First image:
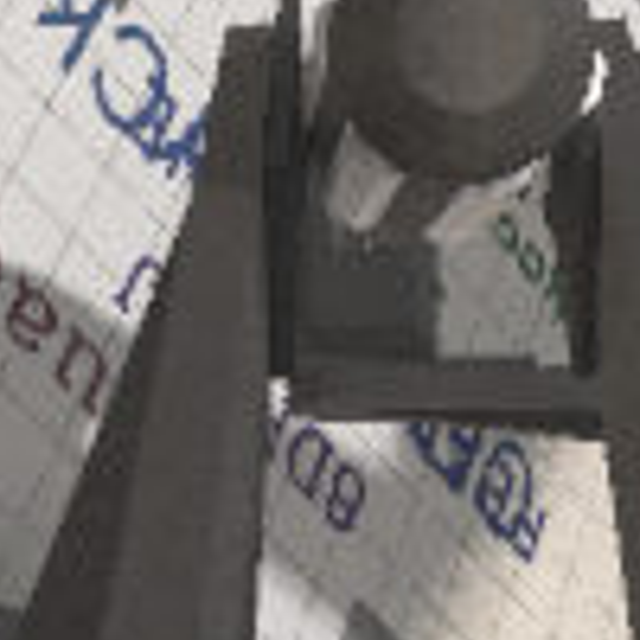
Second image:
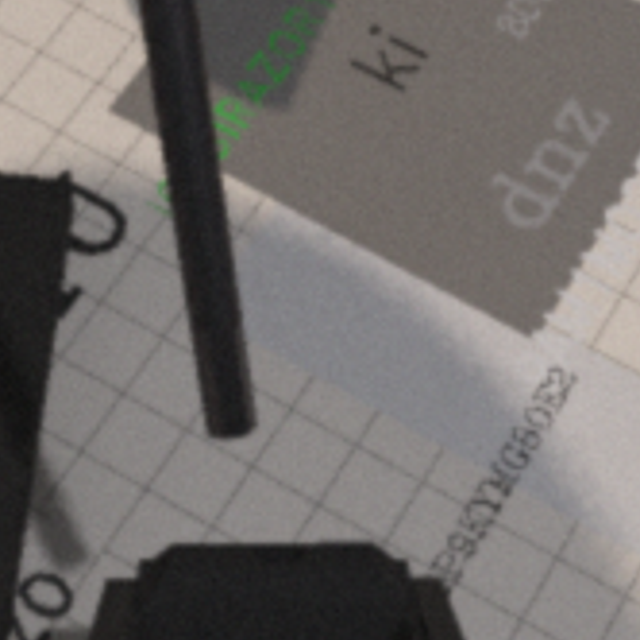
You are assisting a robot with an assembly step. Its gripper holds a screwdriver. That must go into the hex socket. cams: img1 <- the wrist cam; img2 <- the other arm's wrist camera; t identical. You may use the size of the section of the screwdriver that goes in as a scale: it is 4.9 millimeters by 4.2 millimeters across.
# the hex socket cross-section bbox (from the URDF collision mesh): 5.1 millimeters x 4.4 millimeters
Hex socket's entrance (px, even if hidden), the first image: (356, 212)
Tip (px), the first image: (354, 231)
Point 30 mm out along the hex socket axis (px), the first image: (349, 125)
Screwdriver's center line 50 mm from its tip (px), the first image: (396, 159)
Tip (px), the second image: (232, 433)
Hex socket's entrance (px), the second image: (281, 554)
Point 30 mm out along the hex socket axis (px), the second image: (281, 226)
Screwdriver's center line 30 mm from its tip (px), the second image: (180, 89)
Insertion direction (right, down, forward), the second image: [0.00, 0.94, 0.33]
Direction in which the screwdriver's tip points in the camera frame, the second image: [0.13, 0.91, 0.40]
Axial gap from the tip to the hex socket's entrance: 11.6 mm
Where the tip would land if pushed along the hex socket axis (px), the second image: (234, 554)
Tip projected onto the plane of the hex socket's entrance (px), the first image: (357, 260)
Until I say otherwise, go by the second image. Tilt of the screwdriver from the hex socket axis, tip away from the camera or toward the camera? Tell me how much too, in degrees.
Away, 4.4°
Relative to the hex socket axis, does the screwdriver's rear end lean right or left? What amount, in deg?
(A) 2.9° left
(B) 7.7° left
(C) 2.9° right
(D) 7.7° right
B
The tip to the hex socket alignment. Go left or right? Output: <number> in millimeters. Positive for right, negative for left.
4.5
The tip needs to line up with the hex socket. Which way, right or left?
Right
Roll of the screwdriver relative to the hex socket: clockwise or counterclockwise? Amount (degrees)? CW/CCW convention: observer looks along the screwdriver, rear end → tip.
Hard to tell from this view: probably between 0.0° and 28.0° counterclockwise. I'd look again from closer, or from another side.
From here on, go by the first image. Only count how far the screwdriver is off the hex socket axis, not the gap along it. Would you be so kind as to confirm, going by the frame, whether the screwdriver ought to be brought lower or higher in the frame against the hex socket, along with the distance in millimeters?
Higher, 4.5 mm
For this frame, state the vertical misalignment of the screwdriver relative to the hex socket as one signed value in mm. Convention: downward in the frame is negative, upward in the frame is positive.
-4.5 mm
